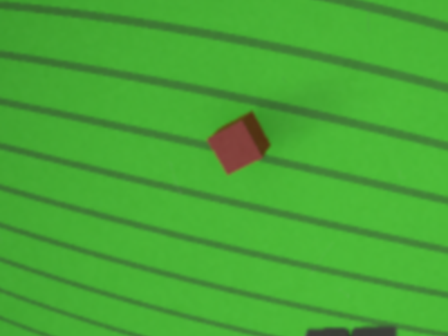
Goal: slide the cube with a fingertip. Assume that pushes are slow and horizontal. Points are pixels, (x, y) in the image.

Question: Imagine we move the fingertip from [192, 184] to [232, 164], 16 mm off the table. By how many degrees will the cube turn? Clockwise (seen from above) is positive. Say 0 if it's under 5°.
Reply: -37

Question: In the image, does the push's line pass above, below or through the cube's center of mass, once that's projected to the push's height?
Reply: Below it

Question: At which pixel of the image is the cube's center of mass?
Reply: [239, 142]

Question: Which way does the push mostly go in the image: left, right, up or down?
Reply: right
